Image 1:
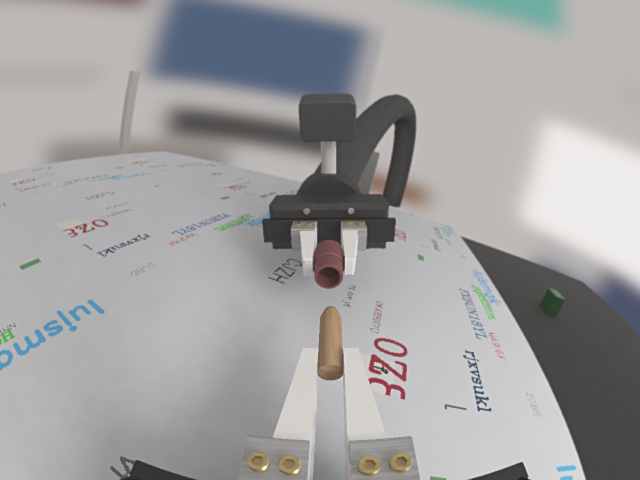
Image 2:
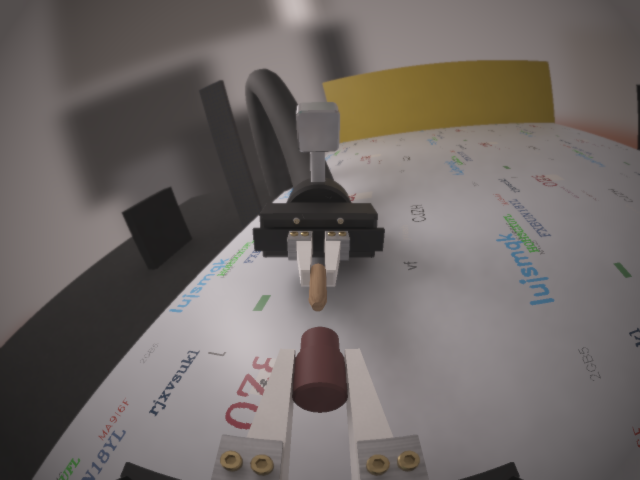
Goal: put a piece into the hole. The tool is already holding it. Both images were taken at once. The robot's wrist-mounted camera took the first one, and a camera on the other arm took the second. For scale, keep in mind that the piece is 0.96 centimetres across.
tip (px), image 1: [330, 310]
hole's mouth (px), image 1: [328, 277]
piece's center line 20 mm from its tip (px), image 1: [330, 340]
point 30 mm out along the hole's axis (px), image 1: [328, 311]
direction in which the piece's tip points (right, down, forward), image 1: [0.03, -0.40, 0.92]
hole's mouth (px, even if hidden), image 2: [320, 339]
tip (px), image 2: [317, 306]
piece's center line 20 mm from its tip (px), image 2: [318, 285]
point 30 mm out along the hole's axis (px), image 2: [320, 298]
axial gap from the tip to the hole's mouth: 26.5 mm
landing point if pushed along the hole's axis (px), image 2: [317, 344]
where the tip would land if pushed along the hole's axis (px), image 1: [330, 281]

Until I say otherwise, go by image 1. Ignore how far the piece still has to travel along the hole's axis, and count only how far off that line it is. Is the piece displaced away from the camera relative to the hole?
Yes

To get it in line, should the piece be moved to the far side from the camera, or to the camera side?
To the camera side, 2.5 mm.

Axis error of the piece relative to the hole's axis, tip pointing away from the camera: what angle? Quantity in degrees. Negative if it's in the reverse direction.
0
